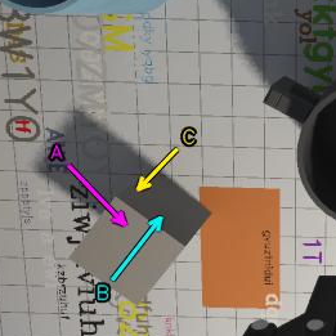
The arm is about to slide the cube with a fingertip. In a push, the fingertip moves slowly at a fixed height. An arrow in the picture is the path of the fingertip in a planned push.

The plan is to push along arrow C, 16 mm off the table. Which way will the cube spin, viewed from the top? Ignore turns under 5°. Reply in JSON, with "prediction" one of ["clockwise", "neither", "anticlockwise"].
{"prediction": "anticlockwise"}
